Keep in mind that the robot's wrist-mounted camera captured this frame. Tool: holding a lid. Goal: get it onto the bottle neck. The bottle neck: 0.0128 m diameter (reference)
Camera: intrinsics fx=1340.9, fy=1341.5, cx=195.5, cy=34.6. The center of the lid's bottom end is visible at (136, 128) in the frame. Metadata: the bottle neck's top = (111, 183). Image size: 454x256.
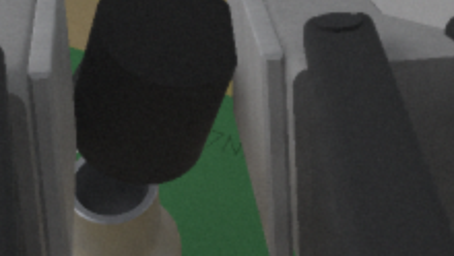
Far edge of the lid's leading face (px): (130, 74)
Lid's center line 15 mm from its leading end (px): (160, 55)
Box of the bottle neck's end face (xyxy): [64, 145, 158, 222]
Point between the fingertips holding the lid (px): (149, 38)
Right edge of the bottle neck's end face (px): (158, 178)
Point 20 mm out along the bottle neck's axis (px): (101, 93)
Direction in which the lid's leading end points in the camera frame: [-0.23, 0.65, 0.72]
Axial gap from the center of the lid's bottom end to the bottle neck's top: 12 mm
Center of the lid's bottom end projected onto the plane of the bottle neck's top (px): (140, 179)
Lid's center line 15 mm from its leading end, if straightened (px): (130, 55)
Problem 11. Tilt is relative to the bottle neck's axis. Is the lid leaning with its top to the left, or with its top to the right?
Top to the right
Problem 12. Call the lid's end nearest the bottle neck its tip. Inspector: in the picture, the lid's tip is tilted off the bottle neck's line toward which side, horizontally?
Left
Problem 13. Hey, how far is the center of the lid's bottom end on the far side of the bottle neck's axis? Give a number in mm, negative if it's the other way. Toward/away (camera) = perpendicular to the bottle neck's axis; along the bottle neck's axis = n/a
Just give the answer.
0
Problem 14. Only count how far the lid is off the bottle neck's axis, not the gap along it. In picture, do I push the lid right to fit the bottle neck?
No
